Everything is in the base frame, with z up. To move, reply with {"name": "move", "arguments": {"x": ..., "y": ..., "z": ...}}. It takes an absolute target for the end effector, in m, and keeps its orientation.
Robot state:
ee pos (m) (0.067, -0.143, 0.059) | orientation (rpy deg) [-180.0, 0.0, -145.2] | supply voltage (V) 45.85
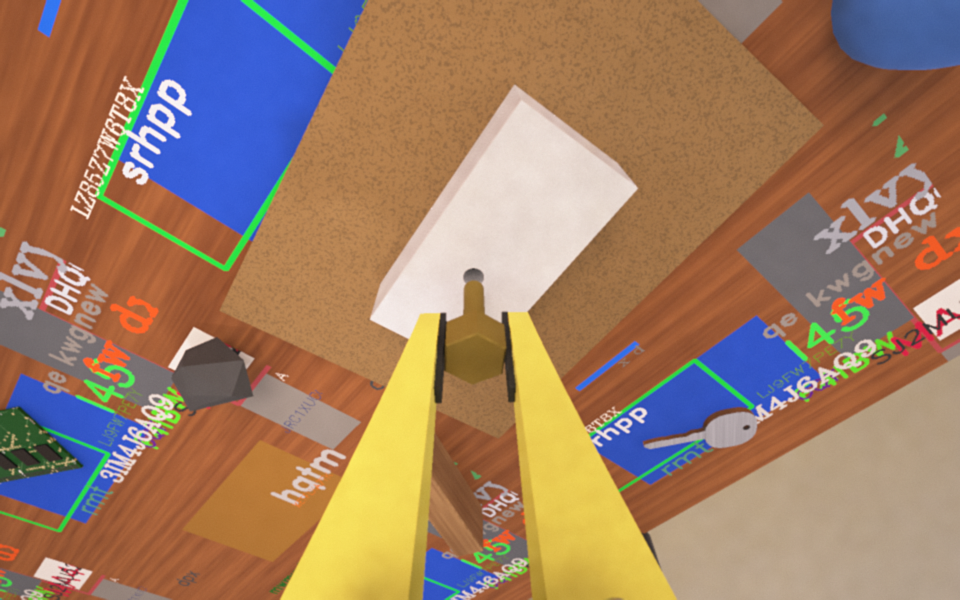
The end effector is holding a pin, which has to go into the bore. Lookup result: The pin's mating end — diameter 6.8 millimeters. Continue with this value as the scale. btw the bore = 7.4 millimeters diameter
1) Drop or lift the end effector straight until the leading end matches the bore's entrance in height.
{"name": "move", "arguments": {"x": 0.067, "y": -0.143, "z": 0.051}}
